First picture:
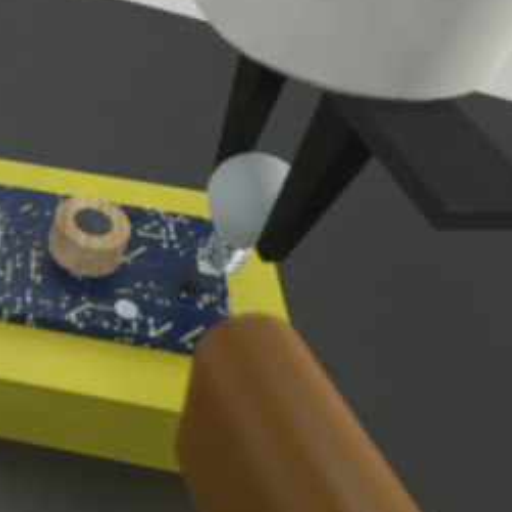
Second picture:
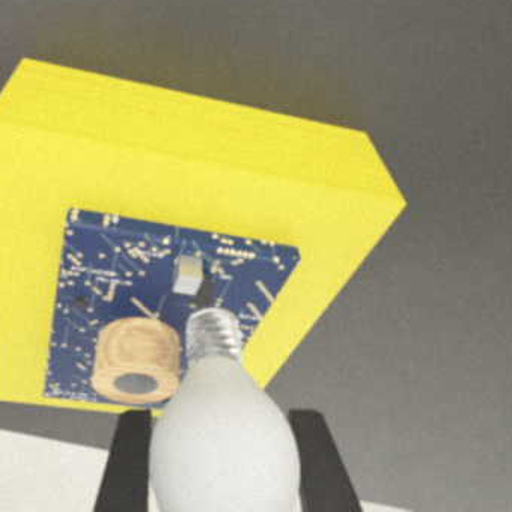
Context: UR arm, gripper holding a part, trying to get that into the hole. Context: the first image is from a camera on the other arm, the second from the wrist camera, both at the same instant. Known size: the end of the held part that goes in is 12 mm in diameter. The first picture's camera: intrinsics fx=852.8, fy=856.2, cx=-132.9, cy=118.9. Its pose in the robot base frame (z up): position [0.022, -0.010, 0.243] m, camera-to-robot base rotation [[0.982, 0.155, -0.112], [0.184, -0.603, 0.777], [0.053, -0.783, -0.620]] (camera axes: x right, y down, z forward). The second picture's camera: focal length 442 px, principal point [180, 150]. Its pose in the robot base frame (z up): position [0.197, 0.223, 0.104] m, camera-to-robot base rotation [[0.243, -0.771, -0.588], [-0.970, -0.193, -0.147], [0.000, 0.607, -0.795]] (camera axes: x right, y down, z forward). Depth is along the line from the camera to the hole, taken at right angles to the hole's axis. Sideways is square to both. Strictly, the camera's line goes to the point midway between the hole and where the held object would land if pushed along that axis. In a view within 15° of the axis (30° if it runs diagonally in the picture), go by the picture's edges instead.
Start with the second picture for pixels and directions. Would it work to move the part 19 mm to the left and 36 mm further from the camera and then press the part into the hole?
No. Swing the part's back end 2° further from the camera, pivoting on its leading end. Then make that move, and slide it straight in.
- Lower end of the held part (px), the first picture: [222, 260]
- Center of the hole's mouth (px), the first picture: [92, 221]
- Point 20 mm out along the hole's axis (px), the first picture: [106, 177]
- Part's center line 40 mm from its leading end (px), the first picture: [271, 166]
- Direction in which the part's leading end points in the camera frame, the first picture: [-0.09, 0.77, 0.63]
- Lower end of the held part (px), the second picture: [211, 322]
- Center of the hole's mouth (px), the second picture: [135, 384]
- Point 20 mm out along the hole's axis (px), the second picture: [129, 466]
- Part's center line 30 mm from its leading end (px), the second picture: [224, 475]
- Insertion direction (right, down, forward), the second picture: [0.00, -0.61, 0.79]
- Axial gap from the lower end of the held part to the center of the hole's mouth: 3 mm
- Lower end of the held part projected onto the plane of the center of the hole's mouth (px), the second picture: [211, 311]
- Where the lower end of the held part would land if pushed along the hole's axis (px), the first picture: [219, 266]

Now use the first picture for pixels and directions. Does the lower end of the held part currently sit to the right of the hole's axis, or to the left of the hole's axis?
Right

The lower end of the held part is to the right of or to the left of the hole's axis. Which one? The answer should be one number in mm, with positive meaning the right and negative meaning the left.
41
